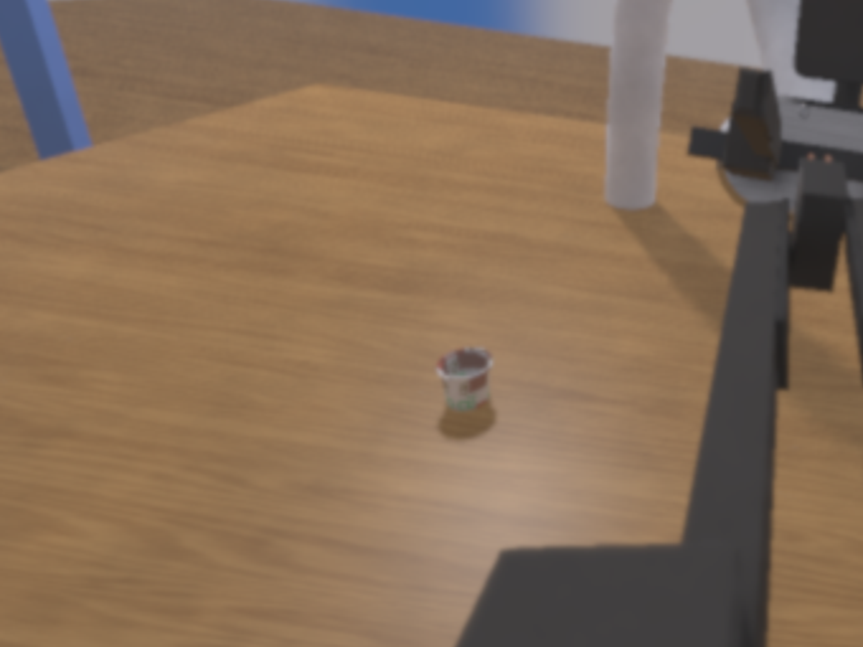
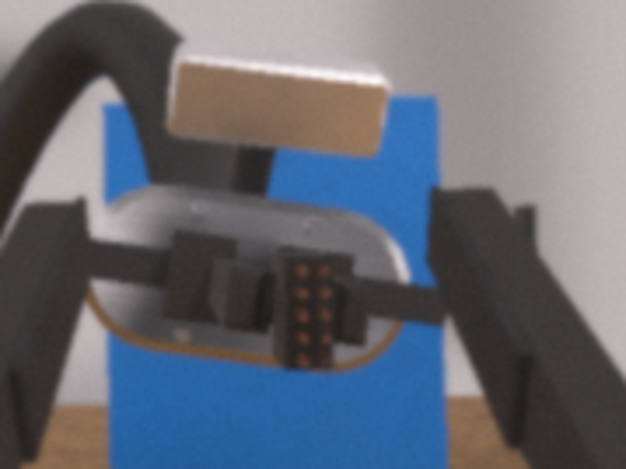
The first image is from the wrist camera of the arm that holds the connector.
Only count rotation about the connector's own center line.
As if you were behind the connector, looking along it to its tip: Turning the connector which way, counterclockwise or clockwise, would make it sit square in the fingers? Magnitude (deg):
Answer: counterclockwise, 9°

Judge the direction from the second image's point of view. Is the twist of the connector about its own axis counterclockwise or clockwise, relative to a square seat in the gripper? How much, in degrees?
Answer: counterclockwise, 9°

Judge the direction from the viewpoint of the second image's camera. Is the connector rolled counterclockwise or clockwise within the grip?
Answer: counterclockwise

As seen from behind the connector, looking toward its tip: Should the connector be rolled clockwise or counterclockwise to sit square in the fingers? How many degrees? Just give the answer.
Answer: counterclockwise, 9°
